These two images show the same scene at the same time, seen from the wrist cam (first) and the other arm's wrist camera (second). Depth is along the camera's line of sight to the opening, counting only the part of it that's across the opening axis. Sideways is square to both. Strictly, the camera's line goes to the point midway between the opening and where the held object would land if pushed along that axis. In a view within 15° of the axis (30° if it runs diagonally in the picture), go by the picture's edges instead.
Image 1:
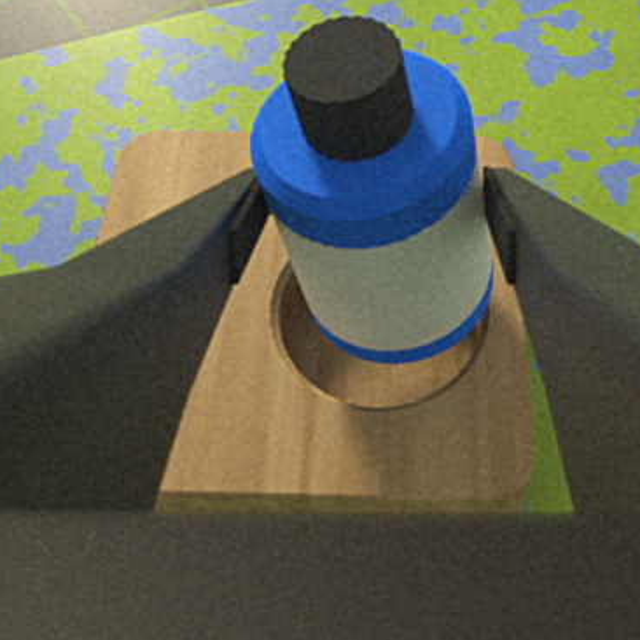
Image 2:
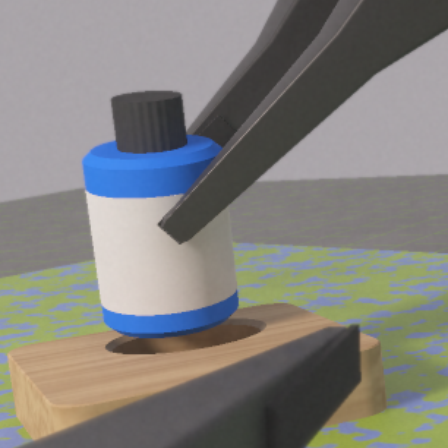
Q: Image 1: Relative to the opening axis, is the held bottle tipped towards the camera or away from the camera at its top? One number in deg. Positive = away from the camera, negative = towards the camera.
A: 2

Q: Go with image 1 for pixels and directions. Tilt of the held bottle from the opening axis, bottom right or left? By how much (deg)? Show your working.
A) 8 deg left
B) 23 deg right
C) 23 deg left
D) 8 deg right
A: Bottom at (401, 284)
50 mm back along its center line: (349, 85)
If it were straight, that would be at (403, 90)
The difference has a component of 54.7 px left
At about 7.55 px/mm, that's 54.7 / 7.55 = 7.2 mm
Its top leans asin(7.2 / 50) = 8° that way, so its bottom points right
Final answer: D

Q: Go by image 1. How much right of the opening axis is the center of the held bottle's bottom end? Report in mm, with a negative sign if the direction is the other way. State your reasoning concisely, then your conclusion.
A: Bottom at (401, 284), opening at (379, 306)
Gap along the axis ≈ 4.1 mm
Pushed straight in, it lands at (401, 296)
Its miss has a component of 21.4 px right
Scale that way ≈ 5.81 px/mm
Offset = 21.4 / 5.81 = 3.7 mm
Final answer: 3.7

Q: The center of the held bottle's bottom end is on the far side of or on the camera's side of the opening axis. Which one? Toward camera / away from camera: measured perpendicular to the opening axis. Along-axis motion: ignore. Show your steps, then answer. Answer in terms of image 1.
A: Image 1: bottom at (401, 284), opening at (379, 306)
Image 2: bottom at (173, 318), opening at (187, 335)
Let g be the gap along the axis, d the offset away from image 1's camera, and s the offset to the right in image 1
s ≈ 3.7 mm
In image 1 it looks 3.6 mm out along the axis: 0.49 g + 0.87 d - 0.02 s = 3.6
In image 2 it looks 4.6 mm out along the axis: 0.98 g - 0.05 d + 0.18 s = 4.6
Solving: g = 4.1 mm, d = 1.9 mm
Final answer: far side
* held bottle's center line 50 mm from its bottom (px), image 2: (149, 119)
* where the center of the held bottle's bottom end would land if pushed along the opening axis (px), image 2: (175, 334)

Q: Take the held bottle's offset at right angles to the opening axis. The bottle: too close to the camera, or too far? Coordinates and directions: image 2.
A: Too far

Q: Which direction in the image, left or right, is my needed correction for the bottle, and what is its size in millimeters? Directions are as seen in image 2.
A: Right, 2.7 mm
